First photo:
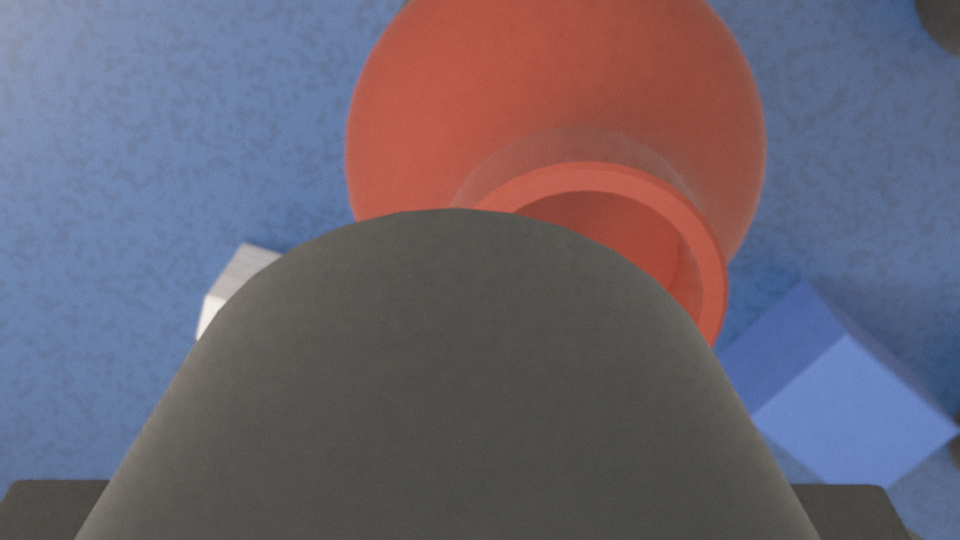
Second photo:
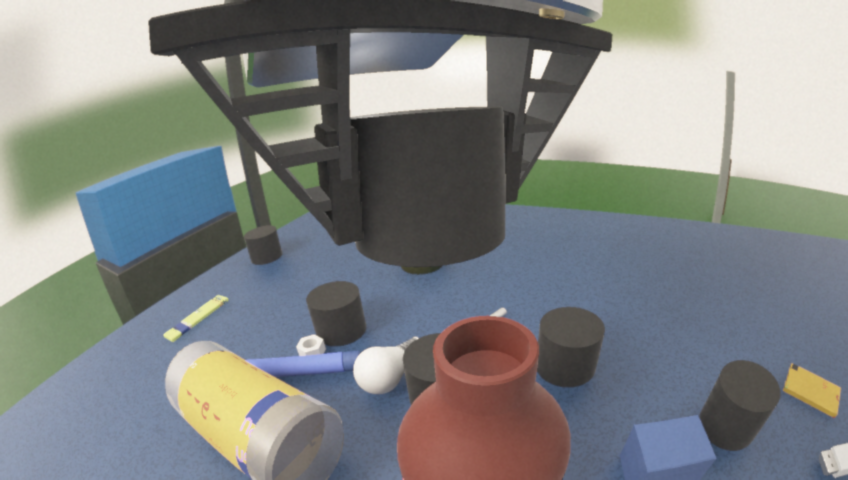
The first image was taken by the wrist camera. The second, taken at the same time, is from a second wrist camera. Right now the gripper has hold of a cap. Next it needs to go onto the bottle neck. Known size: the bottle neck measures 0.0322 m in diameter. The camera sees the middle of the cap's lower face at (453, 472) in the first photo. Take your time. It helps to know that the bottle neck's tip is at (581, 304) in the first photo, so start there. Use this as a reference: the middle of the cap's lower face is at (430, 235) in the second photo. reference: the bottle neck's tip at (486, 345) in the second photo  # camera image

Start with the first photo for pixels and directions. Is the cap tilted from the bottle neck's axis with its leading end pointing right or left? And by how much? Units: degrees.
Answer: left, 2°

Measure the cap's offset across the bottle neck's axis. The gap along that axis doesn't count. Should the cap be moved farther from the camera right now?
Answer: Yes

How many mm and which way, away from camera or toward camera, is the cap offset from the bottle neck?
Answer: 7.7 mm toward the camera.

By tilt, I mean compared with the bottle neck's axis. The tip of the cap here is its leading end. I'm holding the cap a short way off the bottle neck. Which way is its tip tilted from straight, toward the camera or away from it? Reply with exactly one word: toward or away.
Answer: away

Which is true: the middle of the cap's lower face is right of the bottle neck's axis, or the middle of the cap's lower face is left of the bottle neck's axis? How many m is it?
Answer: left, 0.0116 m

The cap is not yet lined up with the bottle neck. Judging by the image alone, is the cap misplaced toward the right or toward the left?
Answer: Toward the left

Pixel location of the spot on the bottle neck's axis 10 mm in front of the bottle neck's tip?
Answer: (590, 350)

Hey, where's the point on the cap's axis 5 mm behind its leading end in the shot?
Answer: (452, 522)

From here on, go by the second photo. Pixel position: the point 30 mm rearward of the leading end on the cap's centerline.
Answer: (421, 112)

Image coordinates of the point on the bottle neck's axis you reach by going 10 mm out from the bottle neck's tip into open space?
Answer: (486, 319)

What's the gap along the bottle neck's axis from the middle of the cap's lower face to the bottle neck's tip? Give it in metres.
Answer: 0.0377 m

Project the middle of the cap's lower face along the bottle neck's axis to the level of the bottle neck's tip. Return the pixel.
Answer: (440, 350)

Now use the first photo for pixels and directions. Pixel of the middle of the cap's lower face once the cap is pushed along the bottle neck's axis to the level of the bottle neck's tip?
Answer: (468, 249)

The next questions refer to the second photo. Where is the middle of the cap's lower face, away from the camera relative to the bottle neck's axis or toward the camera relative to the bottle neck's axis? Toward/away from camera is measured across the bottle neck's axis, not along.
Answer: toward

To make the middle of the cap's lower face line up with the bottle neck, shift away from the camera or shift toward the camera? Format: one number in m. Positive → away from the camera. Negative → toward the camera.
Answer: +0.0015
